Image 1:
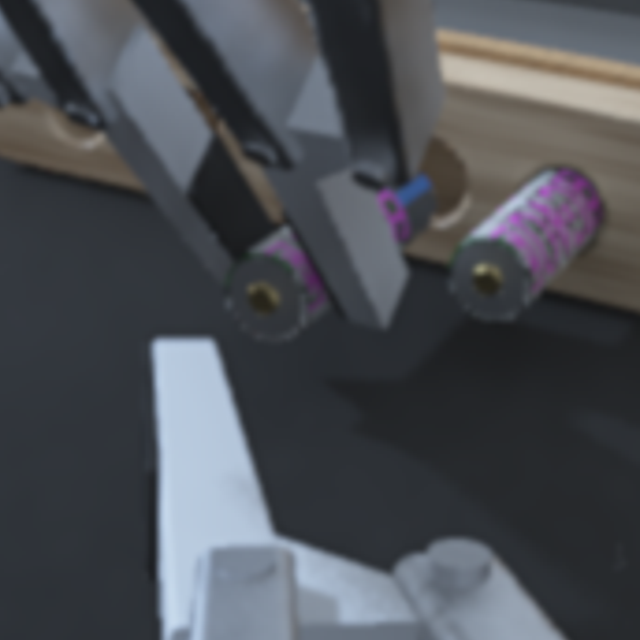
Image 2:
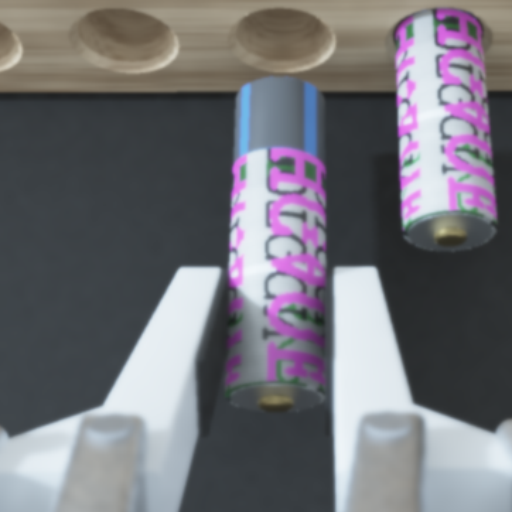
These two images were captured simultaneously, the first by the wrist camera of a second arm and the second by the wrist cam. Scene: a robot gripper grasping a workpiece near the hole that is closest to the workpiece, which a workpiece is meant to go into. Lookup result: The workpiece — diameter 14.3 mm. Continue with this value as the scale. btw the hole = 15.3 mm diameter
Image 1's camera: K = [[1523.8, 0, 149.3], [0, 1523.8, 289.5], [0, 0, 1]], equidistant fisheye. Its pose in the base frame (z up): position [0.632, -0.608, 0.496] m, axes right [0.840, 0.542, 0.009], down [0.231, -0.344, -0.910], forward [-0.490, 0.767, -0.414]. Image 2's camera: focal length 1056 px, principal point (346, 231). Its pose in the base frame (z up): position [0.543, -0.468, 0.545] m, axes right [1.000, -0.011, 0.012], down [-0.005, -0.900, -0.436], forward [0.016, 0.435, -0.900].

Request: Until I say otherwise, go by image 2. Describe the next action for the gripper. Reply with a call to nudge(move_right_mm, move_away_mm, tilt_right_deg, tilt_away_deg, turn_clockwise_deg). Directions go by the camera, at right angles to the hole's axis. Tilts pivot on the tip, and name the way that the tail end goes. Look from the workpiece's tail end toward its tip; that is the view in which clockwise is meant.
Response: nudge(0.0, -0.1, 0, 0, 0)
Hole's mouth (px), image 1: (425, 181)
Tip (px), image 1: (400, 200)
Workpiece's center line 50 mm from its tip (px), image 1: (265, 298)
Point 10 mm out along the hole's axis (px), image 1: (403, 197)
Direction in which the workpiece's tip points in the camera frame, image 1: [0.54, -0.34, 0.77]
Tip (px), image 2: (280, 100)
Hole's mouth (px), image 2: (281, 41)
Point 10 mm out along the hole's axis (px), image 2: (280, 92)
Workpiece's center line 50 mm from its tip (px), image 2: (275, 399)
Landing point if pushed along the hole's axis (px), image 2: (281, 41)
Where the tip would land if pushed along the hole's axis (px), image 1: (425, 181)
